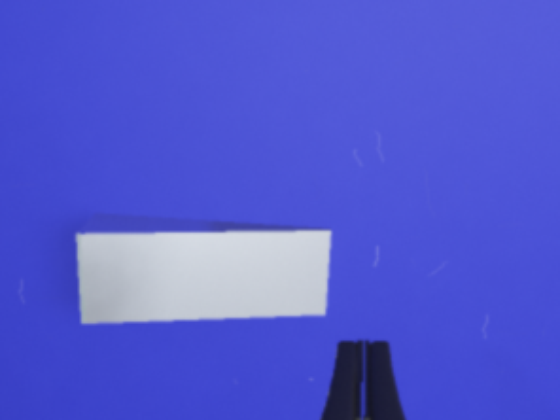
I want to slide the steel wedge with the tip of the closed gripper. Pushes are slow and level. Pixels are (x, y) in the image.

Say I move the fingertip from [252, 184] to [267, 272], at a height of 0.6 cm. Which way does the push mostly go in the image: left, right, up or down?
down

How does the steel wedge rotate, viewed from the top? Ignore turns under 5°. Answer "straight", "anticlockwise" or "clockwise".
clockwise
